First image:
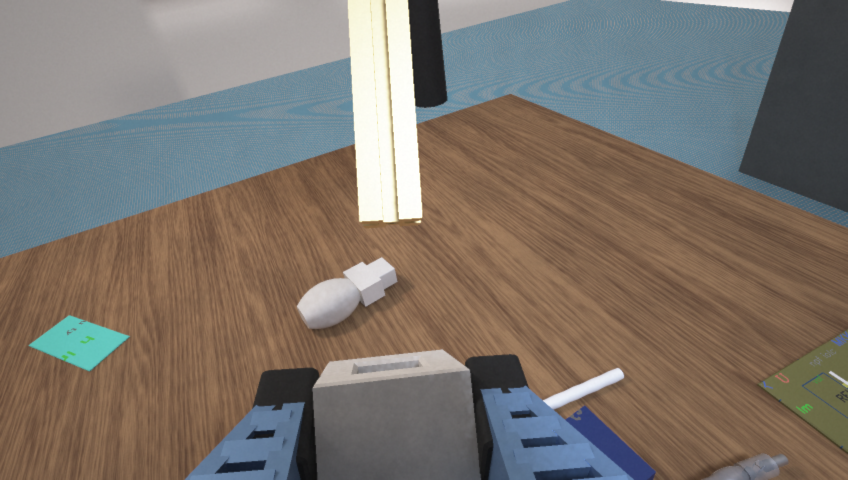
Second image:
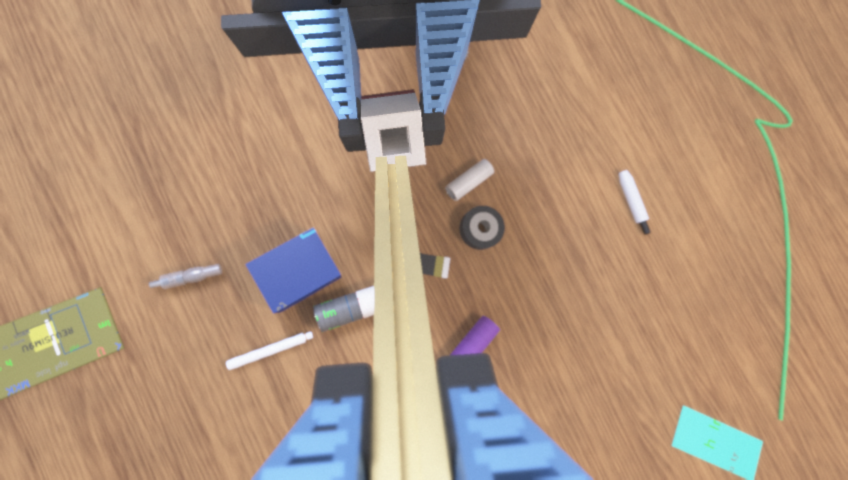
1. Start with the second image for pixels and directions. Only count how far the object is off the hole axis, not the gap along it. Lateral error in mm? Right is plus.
-2.3 mm
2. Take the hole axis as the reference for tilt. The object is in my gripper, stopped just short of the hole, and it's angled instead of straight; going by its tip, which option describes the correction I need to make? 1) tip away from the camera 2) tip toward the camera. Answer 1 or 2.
2
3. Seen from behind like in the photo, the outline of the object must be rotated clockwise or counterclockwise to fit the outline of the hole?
counterclockwise
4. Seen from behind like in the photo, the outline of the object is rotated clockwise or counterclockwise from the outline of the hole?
clockwise
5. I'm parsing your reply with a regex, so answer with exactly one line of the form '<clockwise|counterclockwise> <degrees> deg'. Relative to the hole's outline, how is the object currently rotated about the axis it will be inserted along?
clockwise 4.4 deg
